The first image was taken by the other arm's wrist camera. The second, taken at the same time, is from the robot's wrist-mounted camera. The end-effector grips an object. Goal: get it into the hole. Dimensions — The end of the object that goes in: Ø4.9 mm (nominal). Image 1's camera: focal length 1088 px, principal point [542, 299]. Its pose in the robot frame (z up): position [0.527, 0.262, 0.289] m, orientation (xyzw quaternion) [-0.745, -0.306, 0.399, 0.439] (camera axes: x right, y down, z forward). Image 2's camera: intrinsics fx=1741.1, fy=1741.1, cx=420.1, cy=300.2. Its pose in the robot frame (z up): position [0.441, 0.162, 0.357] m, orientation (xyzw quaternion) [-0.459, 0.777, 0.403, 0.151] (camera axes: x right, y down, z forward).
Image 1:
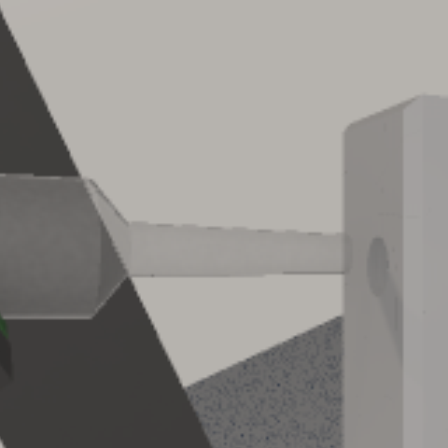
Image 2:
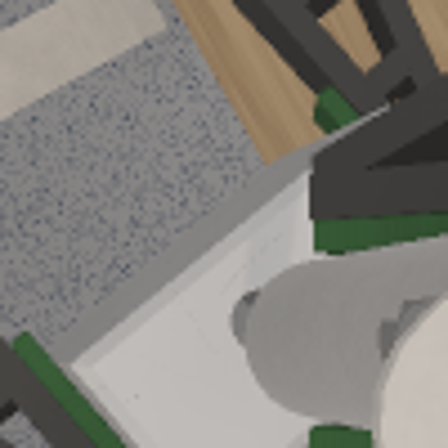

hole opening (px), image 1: [377, 266]
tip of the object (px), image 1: [346, 254]
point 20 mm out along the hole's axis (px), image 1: [168, 263]
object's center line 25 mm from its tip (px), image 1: [72, 248]
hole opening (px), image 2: [262, 321]
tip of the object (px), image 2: [265, 338]
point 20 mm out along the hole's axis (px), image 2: [308, 319]
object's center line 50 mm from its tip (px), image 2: [415, 340]
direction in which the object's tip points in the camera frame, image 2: [-0.27, 0.02, 0.96]
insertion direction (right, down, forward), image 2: [-0.27, 0.02, 0.96]
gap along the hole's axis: 2.9 mm
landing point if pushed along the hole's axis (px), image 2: [259, 338]
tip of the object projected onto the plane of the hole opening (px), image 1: [373, 254]

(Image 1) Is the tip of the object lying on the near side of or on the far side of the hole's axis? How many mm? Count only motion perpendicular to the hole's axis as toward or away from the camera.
far side, 1.1 mm

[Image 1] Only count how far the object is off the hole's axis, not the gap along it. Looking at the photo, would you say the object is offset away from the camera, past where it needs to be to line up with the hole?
Yes

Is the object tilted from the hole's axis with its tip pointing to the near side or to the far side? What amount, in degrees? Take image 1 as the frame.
0 degrees

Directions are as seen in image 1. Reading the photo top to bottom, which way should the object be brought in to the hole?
Toward the bottom
